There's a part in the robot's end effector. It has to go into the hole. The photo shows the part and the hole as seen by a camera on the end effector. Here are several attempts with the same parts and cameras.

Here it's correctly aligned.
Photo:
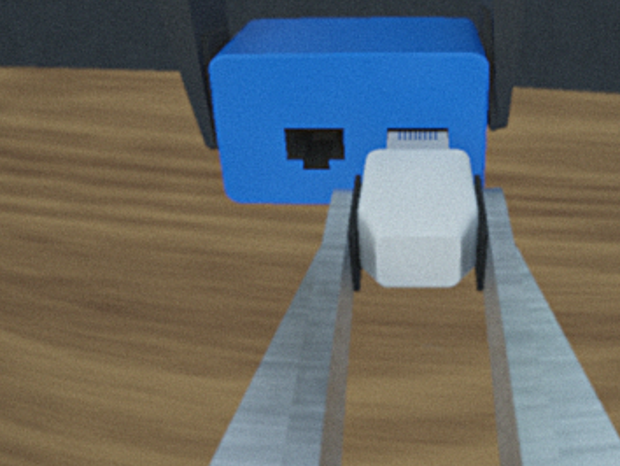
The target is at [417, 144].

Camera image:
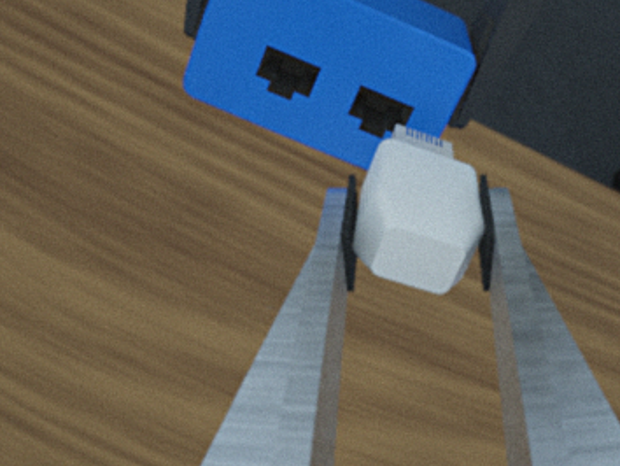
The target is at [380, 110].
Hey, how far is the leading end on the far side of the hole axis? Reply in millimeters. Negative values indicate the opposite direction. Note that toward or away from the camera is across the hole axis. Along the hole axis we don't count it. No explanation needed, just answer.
+4.3

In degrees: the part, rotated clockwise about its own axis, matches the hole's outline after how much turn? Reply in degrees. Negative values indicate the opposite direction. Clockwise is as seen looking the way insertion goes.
+4

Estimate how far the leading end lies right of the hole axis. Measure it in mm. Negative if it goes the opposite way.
+8.0

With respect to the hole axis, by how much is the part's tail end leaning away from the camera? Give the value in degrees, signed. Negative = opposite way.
0
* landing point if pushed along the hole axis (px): [418, 132]

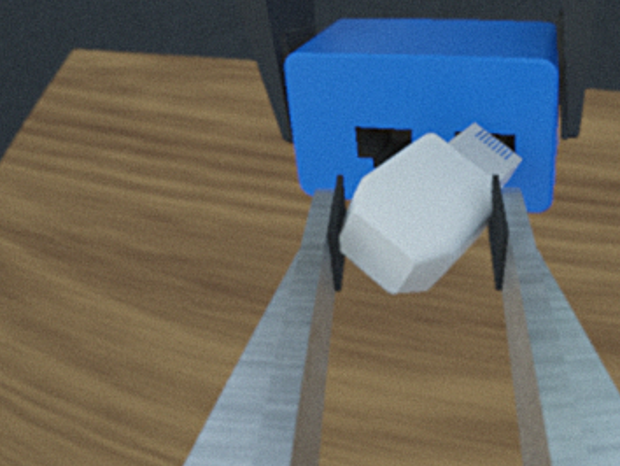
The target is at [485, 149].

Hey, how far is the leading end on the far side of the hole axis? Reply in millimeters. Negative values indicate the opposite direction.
-0.9

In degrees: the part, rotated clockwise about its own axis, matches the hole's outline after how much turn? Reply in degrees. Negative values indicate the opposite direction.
-29

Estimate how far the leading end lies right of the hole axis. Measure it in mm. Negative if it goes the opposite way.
+1.3

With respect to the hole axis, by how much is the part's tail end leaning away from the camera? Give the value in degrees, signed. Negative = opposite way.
+5
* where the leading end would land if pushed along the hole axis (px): [492, 147]

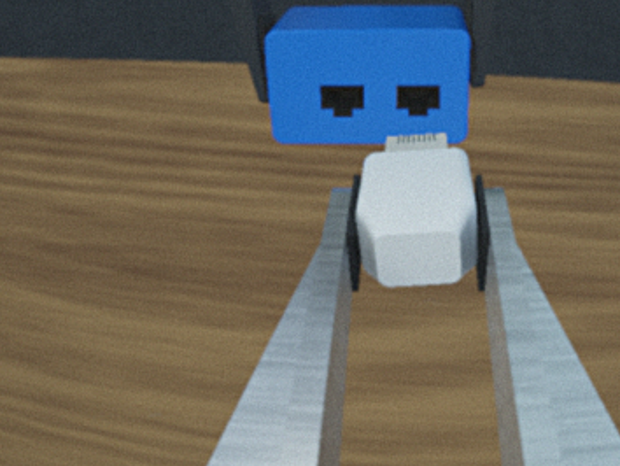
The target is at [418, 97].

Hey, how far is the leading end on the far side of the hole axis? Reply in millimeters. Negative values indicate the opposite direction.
-6.9

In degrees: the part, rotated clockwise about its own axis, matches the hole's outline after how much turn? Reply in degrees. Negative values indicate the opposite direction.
+4

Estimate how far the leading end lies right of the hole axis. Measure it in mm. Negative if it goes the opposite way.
-0.2

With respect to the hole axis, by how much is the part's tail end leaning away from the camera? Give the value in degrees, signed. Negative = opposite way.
-1
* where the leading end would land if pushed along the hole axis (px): [417, 73]

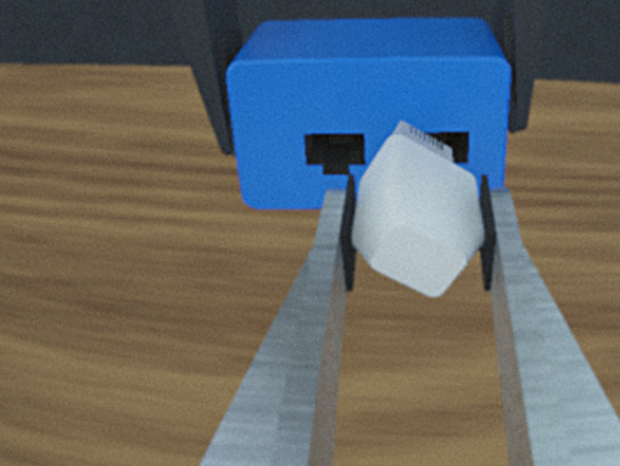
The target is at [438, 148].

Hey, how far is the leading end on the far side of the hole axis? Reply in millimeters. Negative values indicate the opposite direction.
-1.0

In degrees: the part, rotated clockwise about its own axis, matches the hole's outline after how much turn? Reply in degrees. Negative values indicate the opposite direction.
-32

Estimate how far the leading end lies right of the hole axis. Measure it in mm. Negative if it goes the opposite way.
-4.2

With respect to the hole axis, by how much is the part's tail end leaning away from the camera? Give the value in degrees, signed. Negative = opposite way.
-1
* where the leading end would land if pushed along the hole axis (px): [417, 146]

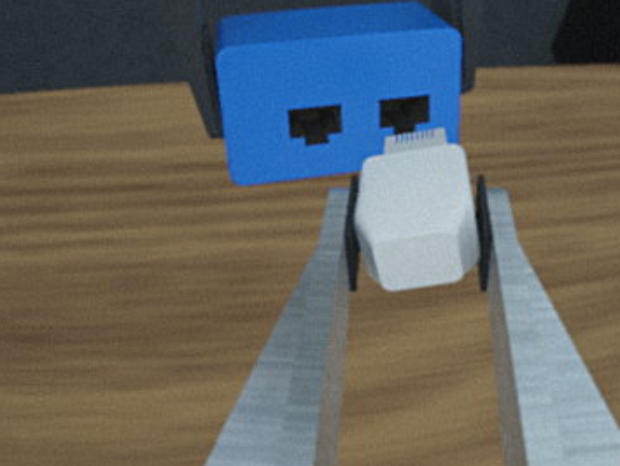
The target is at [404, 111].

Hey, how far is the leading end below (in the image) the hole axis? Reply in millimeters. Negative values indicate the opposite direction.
-1.5

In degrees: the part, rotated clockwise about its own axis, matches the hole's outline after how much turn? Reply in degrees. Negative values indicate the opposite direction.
+10

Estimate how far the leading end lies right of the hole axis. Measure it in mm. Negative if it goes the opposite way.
-3.4
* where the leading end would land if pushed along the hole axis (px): [390, 107]

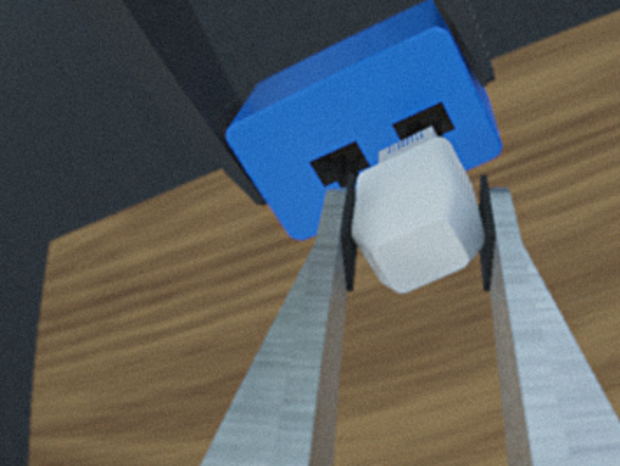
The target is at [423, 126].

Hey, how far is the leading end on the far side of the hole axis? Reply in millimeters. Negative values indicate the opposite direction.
+0.3

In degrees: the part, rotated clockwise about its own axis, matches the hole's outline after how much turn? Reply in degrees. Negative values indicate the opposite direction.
0

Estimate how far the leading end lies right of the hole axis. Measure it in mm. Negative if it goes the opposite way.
-2.3

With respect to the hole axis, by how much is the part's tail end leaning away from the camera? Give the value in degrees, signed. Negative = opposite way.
-3
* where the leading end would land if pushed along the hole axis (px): [413, 128]

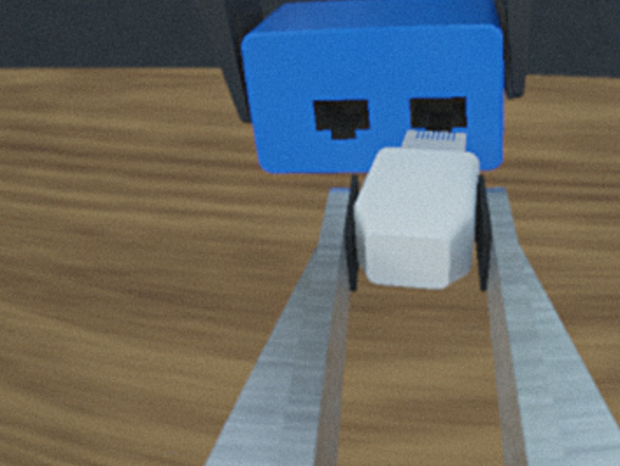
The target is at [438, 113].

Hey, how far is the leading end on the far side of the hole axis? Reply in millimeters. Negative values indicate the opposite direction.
+2.9

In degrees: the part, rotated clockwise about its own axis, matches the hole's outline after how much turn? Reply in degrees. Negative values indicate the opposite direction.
-3

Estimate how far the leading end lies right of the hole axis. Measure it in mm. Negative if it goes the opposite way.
+0.3

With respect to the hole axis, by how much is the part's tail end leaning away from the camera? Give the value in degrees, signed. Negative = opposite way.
0
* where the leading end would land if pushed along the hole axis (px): [438, 125]
